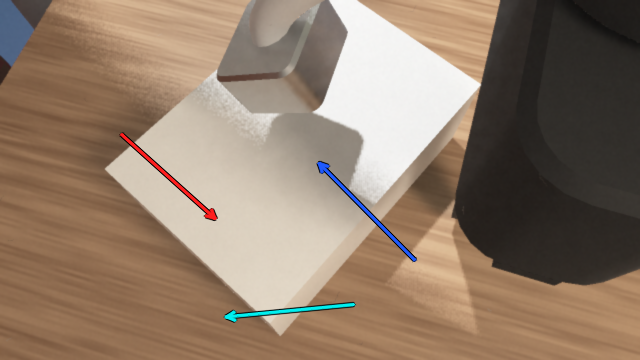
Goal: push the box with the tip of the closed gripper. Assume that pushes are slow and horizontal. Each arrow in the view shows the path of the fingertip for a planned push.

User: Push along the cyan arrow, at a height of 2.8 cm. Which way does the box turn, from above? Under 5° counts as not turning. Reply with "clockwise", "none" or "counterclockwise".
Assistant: clockwise
